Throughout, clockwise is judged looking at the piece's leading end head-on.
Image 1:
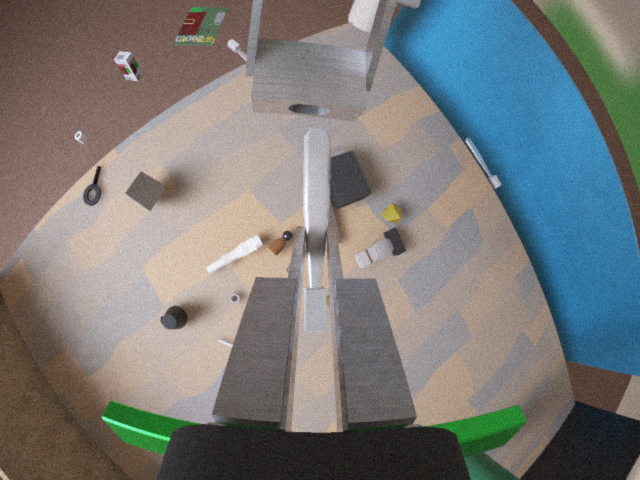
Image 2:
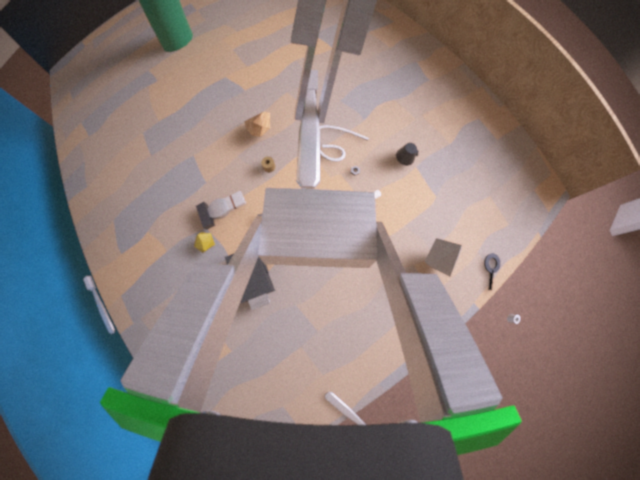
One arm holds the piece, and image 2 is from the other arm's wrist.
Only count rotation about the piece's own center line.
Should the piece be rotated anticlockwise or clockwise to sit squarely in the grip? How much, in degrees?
Clockwise, 10°

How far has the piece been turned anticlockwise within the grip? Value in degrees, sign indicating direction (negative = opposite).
+10
